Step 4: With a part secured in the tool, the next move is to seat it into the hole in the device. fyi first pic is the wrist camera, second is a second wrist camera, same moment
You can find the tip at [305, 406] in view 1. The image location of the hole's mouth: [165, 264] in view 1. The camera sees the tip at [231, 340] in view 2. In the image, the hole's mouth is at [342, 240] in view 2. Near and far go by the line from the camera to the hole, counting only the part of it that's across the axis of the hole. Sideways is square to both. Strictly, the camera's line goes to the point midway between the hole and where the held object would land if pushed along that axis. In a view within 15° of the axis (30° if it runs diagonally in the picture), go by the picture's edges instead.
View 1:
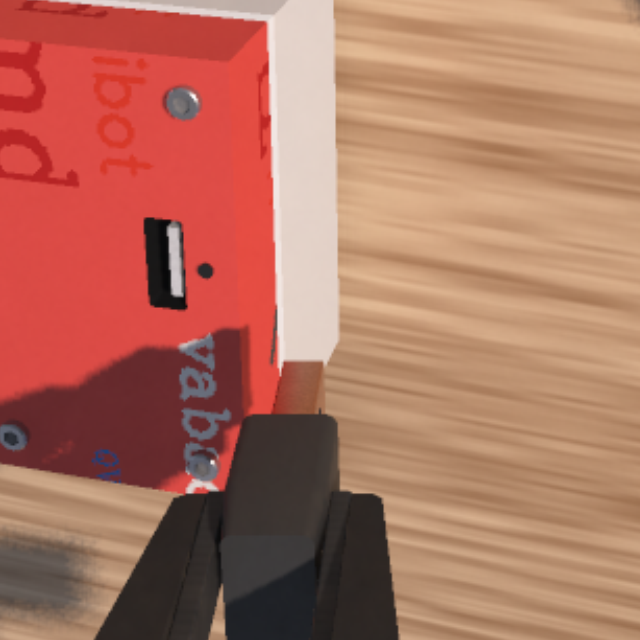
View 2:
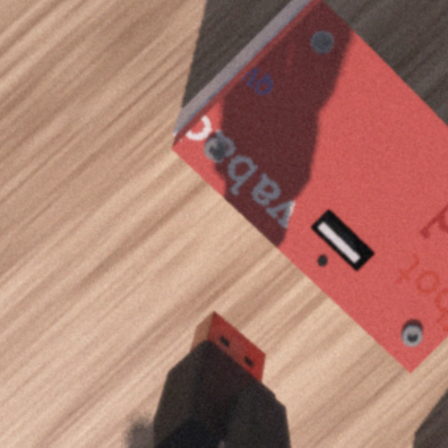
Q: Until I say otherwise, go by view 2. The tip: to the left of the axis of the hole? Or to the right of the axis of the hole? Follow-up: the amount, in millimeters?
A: left, 22.1 mm
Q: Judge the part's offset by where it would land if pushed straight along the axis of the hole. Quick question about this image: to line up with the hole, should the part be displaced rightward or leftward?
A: It should be displaced rightward.
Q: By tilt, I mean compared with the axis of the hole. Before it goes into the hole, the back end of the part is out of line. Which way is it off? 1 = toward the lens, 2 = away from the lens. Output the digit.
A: 2
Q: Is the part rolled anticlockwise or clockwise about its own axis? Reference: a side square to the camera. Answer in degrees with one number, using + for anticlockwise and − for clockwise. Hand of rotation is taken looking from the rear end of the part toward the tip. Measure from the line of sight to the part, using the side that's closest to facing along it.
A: -33
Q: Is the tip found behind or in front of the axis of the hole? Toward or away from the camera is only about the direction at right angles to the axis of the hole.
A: behind
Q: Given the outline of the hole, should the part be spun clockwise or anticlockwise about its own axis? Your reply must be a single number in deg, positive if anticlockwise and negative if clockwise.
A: -1
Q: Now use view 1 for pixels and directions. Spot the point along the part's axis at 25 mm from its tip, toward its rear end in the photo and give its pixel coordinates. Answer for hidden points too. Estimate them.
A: [276, 562]
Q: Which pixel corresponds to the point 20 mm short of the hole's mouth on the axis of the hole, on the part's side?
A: [91, 358]
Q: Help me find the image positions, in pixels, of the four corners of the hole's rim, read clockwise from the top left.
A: [143, 216], [182, 221], [187, 311], [149, 306]
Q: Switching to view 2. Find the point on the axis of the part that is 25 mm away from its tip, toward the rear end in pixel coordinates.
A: [210, 441]
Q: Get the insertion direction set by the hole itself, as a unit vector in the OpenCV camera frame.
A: [-0.12, -0.12, 0.98]
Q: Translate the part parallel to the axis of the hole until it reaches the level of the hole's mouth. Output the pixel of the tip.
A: [231, 306]
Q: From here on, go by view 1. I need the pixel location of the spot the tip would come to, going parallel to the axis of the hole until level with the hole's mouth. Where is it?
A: [344, 331]
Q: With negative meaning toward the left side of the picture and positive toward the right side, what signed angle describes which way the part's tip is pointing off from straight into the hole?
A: -9°
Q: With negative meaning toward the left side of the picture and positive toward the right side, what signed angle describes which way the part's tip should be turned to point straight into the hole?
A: +9°
